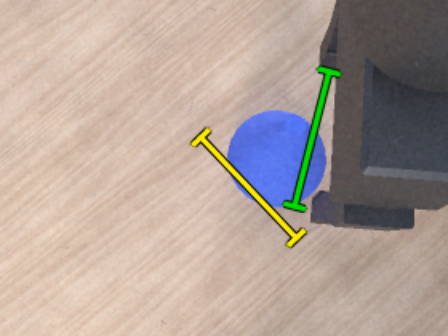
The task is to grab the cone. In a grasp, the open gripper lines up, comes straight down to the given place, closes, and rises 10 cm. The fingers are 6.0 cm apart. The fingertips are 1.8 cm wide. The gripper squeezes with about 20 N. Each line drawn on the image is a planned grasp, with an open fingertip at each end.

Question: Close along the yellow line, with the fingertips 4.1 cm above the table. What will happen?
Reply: The fingers miss it, and close on air.
